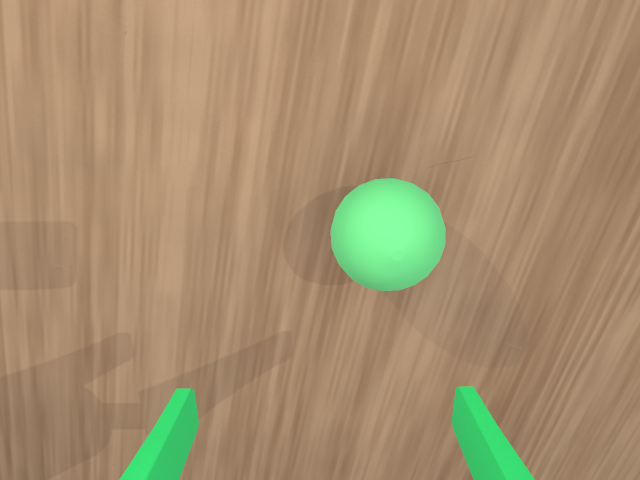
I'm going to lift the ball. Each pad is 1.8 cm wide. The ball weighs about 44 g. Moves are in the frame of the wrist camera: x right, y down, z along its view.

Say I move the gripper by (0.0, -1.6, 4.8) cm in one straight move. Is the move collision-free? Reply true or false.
true
